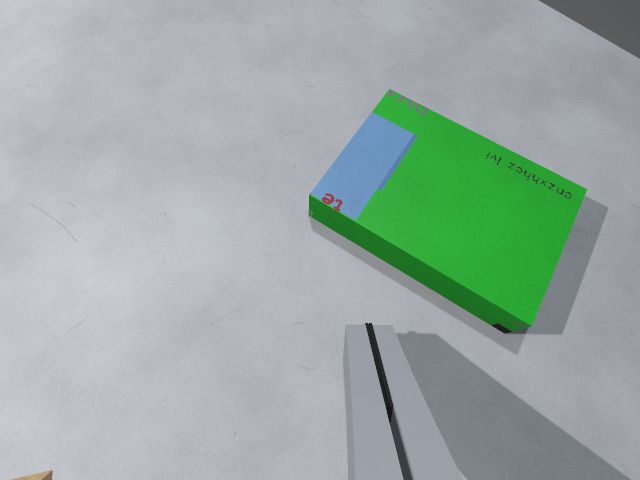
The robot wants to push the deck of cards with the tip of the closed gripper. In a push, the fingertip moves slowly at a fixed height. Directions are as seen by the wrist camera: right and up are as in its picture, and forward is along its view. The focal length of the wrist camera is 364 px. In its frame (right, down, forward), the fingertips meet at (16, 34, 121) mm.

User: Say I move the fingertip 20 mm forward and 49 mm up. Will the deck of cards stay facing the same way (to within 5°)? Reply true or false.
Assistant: false
